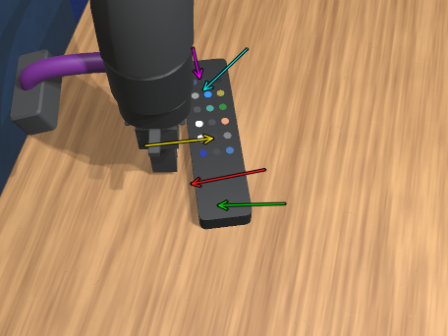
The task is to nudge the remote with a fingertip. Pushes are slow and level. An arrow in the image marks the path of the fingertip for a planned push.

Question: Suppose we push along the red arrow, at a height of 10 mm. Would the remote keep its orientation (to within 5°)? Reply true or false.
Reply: false

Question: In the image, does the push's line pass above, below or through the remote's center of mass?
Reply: Below it

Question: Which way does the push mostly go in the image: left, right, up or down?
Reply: left

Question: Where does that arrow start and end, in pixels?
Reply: From (264, 169) to (191, 183)
